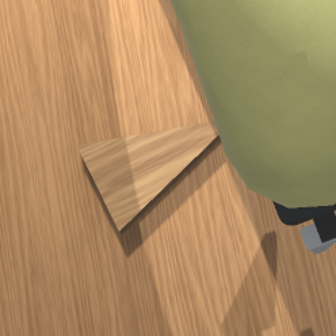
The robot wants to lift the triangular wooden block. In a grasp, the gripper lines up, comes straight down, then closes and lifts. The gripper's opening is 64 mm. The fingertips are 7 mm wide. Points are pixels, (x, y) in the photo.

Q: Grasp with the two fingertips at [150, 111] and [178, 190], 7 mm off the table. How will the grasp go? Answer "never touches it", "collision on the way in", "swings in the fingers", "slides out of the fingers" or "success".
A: success
